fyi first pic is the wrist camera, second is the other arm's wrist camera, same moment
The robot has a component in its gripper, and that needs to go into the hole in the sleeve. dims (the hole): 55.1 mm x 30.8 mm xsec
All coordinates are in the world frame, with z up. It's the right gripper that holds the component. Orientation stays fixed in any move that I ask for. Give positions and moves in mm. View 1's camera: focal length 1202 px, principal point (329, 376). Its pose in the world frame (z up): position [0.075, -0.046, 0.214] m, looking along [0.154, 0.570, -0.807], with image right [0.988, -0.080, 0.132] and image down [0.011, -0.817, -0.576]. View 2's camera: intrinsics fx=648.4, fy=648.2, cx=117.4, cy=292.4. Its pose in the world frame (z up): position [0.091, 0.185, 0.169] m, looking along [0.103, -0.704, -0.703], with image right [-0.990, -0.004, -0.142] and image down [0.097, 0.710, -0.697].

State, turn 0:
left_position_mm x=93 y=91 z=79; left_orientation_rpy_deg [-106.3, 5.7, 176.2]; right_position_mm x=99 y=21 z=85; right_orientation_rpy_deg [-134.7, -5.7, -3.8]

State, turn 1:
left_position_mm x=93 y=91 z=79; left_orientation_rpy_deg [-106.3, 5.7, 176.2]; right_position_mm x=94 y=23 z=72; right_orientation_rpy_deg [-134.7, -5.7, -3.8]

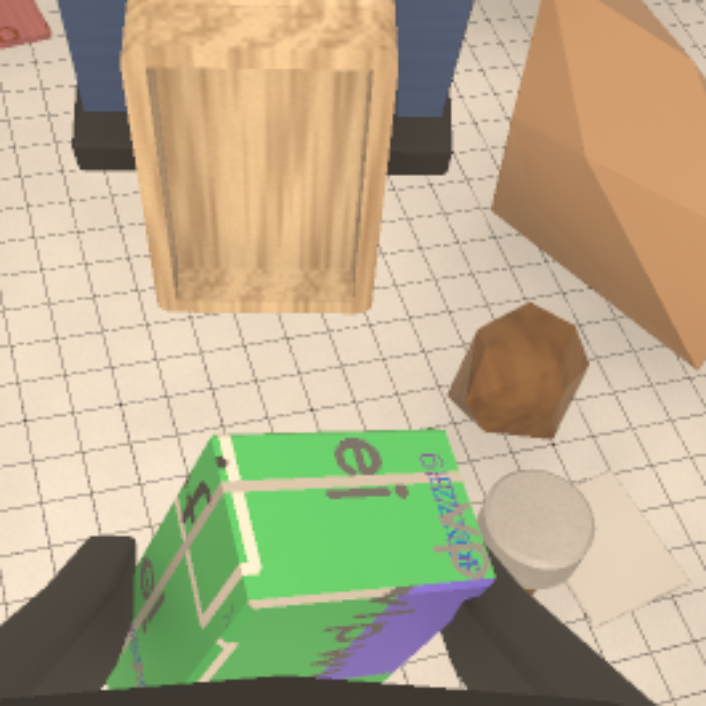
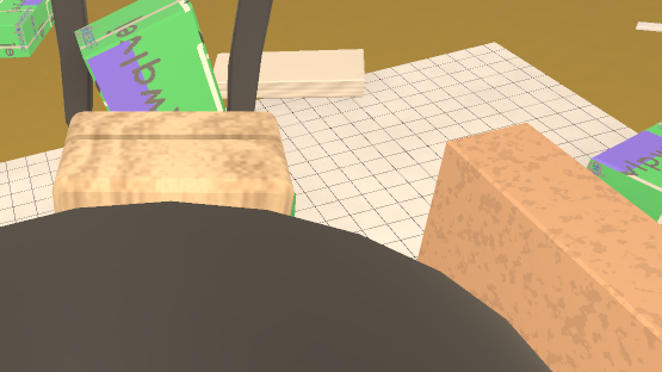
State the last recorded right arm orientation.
[-134.7, -5.7, -3.8]
